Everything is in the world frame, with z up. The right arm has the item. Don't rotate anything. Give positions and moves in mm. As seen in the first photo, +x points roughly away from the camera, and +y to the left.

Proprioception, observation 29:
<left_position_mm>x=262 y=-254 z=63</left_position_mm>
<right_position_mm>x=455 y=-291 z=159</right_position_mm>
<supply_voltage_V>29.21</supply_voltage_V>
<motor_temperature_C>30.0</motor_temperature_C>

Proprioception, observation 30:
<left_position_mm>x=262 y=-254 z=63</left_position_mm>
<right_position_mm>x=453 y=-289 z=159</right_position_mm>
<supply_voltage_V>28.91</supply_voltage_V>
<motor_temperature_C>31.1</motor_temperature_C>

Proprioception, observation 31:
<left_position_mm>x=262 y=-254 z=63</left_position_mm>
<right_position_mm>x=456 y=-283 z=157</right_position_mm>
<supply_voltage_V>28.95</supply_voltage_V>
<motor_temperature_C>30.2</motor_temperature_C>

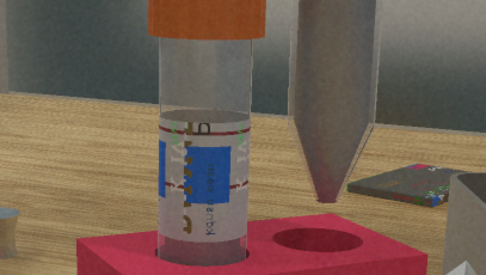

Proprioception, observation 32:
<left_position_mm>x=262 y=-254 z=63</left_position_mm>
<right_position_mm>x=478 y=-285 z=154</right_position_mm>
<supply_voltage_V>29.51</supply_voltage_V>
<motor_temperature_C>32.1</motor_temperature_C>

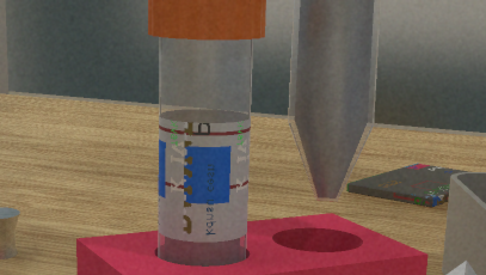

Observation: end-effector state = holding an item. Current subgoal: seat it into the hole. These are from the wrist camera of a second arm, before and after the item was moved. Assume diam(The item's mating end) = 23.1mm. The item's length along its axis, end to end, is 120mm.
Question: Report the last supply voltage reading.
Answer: 29.51 V

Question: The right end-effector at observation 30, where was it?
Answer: x=453 y=-289 z=159
